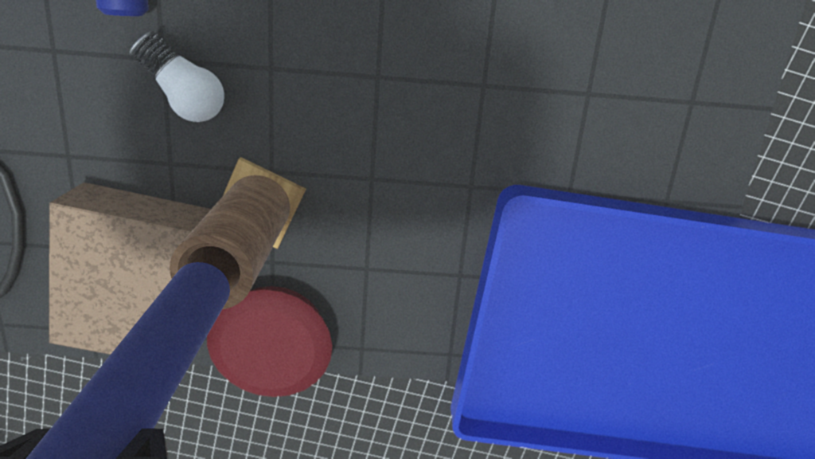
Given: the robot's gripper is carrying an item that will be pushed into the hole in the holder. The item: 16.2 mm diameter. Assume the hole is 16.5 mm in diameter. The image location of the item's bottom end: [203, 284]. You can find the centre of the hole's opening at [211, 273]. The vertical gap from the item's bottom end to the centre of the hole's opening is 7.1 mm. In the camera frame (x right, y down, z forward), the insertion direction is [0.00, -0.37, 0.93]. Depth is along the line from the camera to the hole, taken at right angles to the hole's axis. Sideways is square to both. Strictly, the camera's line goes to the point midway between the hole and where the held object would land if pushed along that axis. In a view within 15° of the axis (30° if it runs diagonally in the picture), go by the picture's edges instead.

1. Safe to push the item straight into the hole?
Yes. It's lined up and straight, so guide it straight in.
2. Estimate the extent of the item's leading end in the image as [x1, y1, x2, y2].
[182, 265, 224, 302]
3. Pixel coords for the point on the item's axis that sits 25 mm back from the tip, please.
[172, 330]
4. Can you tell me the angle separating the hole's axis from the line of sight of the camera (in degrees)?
32
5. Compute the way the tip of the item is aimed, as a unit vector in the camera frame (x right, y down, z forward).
[0.00, -0.37, 0.93]
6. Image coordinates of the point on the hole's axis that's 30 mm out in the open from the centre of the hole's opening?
[175, 325]
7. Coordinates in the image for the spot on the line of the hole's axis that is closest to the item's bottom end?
[203, 284]
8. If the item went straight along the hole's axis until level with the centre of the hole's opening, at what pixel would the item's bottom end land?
[211, 273]
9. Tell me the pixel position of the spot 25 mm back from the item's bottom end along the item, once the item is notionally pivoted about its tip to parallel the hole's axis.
[172, 330]
